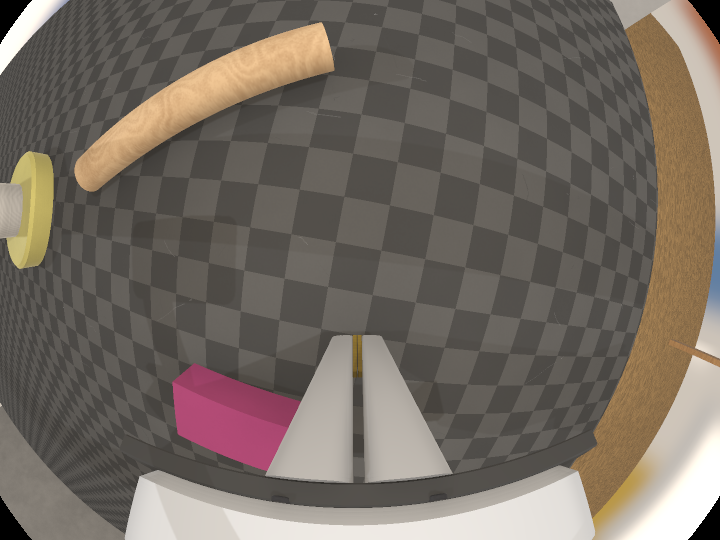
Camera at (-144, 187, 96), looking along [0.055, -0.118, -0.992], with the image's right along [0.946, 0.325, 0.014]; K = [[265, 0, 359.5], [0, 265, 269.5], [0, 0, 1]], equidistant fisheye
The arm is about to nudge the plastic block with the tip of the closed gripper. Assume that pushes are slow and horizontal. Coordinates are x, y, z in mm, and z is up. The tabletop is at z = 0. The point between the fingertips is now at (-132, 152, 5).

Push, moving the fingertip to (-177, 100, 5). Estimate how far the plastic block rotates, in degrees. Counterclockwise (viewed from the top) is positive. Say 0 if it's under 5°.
16

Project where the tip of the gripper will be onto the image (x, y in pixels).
(224, 401)

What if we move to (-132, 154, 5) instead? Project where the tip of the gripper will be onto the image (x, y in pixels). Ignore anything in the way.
(358, 333)

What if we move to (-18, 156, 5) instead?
(565, 379)
